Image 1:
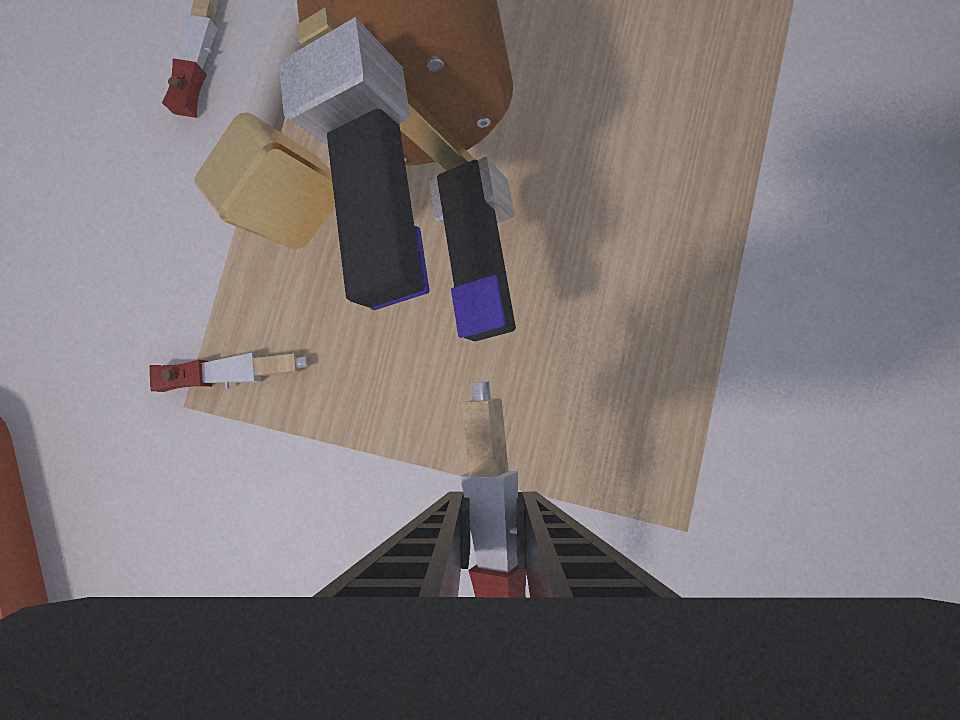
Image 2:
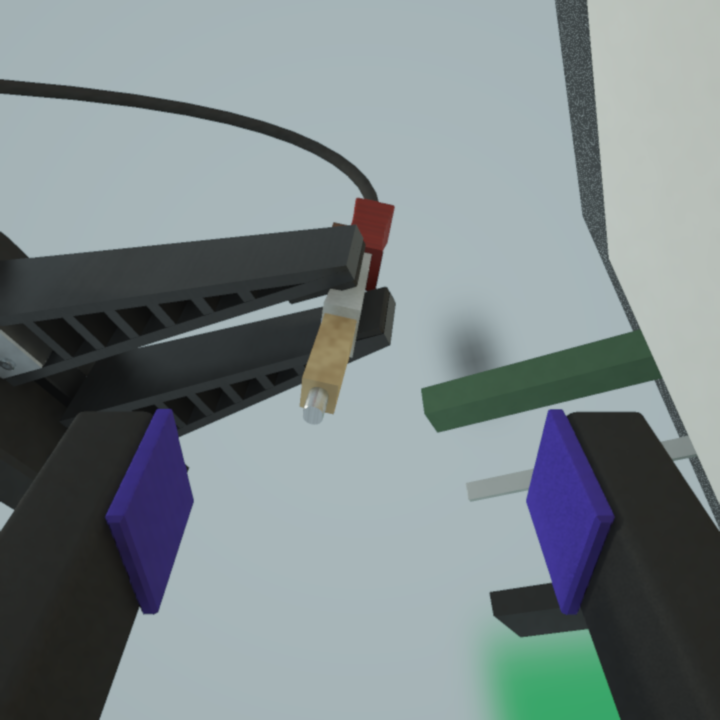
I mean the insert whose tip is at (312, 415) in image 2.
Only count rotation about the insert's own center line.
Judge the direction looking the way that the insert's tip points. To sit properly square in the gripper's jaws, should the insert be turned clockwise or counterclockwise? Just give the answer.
Clockwise
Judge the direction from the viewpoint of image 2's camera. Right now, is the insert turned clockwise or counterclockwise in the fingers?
Clockwise
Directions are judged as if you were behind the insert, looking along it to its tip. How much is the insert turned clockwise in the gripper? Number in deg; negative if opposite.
-32.0
